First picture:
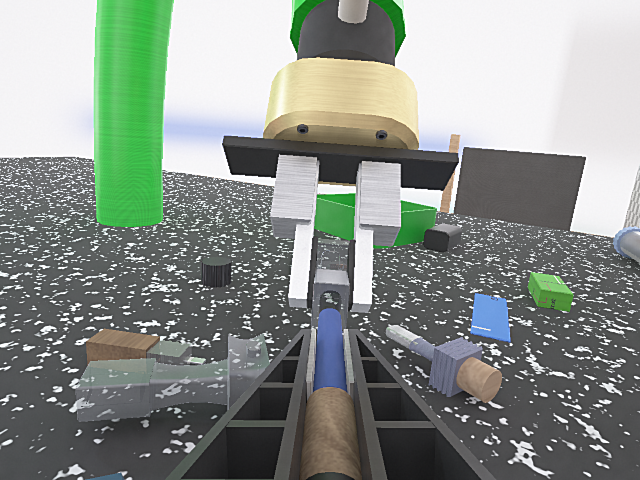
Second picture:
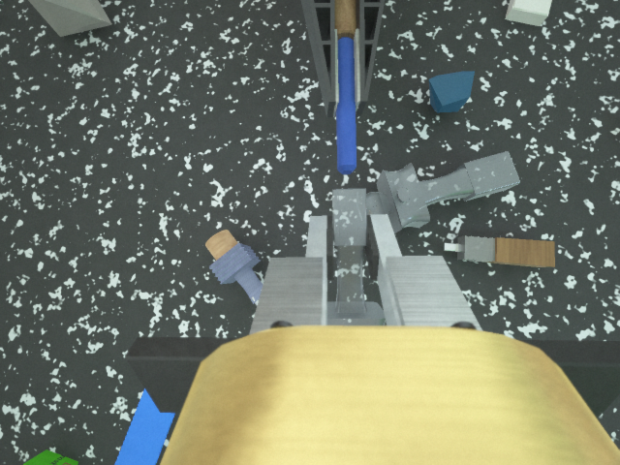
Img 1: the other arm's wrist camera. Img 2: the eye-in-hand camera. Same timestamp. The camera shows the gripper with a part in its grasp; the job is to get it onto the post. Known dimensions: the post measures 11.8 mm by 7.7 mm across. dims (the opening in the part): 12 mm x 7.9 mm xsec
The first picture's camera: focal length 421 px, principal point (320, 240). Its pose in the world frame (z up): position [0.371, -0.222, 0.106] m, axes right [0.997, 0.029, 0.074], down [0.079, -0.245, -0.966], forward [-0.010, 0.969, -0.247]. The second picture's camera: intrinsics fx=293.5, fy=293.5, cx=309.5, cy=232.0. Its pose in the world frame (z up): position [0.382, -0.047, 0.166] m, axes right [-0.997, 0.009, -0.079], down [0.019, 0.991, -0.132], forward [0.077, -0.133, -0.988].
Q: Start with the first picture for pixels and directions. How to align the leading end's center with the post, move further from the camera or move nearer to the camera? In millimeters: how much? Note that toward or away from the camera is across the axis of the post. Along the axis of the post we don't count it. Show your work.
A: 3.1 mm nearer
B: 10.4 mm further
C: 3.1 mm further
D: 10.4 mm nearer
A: The first picture: leading end at (330, 306), post at (329, 323)
The second picture: leading end at (348, 192), post at (346, 172)
Let g be the gap along the axis, d the offset away from the first picture's camera, and s the offset to the right in the first picture
s ≈ 0.2 mm
In the first picture it looks 6.0 mm out along the axis: 0.34 g - 0.94 d = 6.0
In the second picture it looks 8.1 mm out along the axis: 0.97 g + 0.23 d - 0.03 s = 8.1
Solving: g = 9.1 mm, d = -3.1 mm
=> C
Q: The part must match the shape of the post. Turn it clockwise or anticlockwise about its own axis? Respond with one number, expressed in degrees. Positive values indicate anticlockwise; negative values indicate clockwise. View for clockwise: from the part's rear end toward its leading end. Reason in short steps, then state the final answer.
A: Across its leading end, its midline runs from (312, 304) to (348, 307)
Matched to the post, that would run from (312, 306) to (348, 306)
So it's rolled about 5° anticlockwise
=> -5
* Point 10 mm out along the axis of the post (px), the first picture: (329, 313)
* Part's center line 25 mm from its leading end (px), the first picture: (330, 288)
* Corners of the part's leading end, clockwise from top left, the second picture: (332, 188), (366, 187), (361, 195), (332, 195)
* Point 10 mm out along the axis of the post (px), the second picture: (347, 195)
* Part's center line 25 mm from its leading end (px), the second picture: (349, 251)
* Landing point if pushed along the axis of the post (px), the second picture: (347, 170)
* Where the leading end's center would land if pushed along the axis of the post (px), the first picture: (330, 314)
